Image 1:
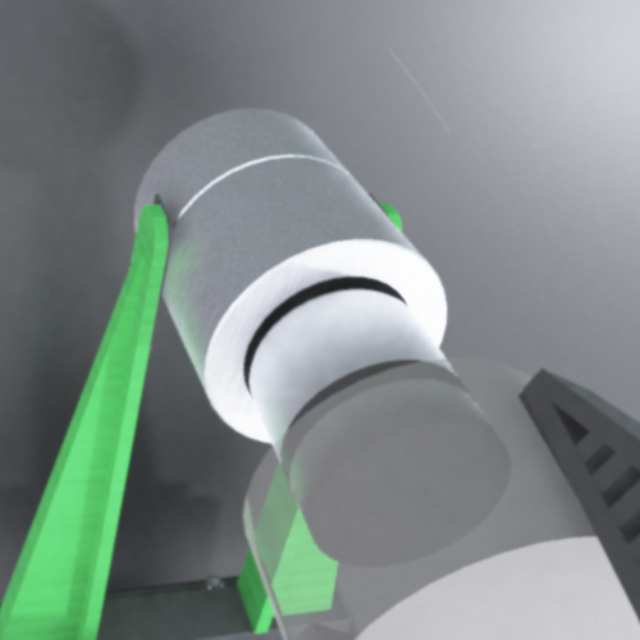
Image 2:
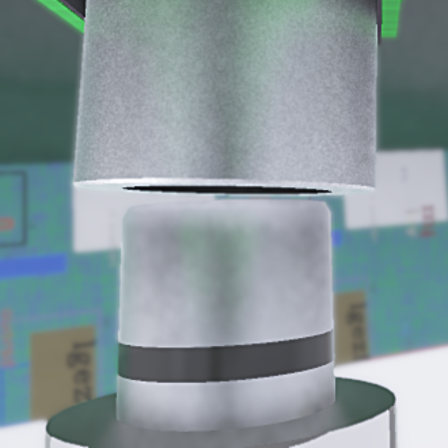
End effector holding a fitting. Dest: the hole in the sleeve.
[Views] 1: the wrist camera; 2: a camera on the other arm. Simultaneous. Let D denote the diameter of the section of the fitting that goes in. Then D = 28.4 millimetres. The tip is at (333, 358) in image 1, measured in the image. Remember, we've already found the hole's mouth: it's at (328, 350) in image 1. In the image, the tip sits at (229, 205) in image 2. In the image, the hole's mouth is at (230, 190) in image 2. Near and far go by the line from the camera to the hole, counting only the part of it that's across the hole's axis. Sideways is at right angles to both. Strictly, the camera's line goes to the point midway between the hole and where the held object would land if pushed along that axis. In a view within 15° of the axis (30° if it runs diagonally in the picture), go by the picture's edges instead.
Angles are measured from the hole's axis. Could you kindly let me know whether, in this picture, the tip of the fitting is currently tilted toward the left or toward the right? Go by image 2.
The tip is tilted toward the left.

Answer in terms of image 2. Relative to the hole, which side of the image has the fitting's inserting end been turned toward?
Left

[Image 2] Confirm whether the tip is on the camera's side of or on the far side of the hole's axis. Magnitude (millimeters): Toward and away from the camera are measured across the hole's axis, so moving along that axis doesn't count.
0.0 mm

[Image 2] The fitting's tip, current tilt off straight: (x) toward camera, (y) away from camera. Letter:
y

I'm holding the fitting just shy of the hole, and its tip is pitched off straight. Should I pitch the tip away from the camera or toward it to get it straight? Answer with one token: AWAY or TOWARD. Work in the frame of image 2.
TOWARD
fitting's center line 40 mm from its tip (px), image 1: (446, 564)
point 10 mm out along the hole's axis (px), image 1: (354, 391)
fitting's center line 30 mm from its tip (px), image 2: (229, 433)
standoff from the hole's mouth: 2.1 mm
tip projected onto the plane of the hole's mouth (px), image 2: (230, 190)
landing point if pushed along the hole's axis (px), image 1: (328, 350)
